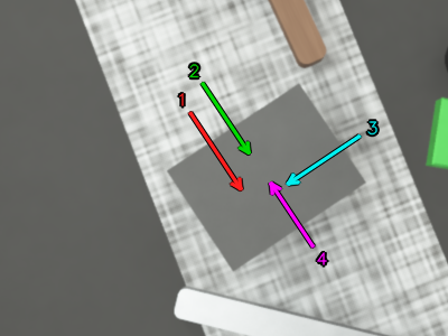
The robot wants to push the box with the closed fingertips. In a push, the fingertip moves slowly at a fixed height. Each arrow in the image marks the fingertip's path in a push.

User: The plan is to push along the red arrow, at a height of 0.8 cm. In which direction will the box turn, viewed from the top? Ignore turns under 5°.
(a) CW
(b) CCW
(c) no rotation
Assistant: b

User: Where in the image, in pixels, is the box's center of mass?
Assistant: (264, 178)

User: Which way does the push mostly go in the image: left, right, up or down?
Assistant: down

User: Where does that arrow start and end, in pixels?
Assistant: From (190, 113) to (240, 188)
